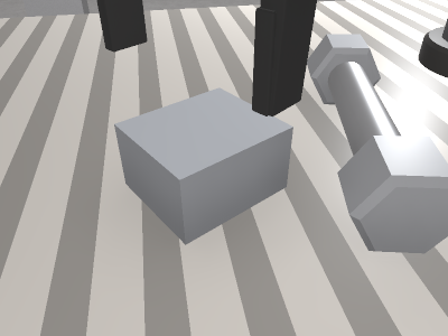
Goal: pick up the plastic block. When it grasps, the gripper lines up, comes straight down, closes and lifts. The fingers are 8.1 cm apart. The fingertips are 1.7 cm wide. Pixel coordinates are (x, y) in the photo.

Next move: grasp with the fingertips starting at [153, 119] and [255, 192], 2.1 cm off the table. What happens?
It's held firmly, and lifts cleanly.
